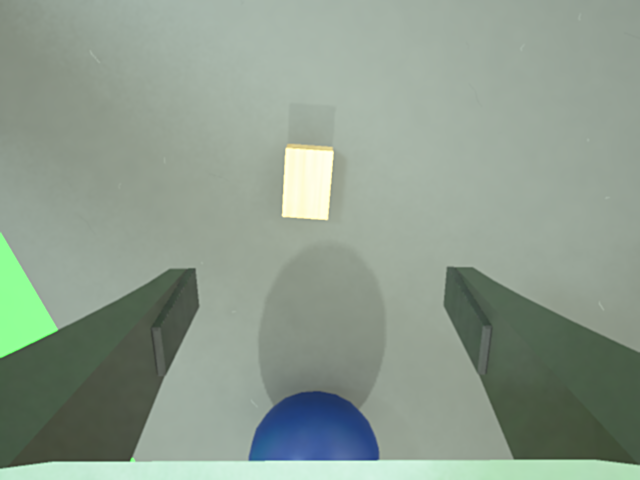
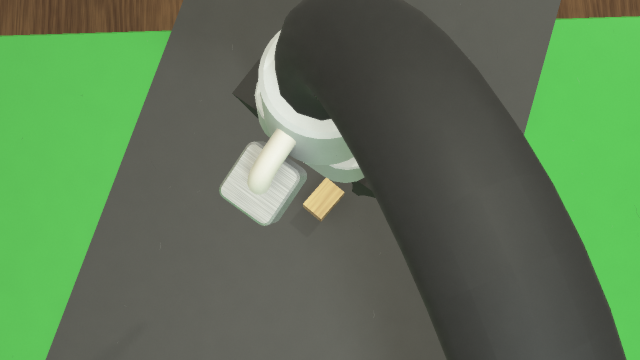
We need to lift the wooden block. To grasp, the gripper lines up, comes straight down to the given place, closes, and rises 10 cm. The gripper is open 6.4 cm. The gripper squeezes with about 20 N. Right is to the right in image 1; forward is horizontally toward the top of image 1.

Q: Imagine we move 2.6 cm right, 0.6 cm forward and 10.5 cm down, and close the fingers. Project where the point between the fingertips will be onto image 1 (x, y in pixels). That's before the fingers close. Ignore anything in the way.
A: (378, 174)

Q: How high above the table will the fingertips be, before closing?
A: 0.5 cm

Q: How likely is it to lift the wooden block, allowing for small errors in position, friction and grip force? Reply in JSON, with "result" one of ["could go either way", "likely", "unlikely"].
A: {"result": "unlikely"}
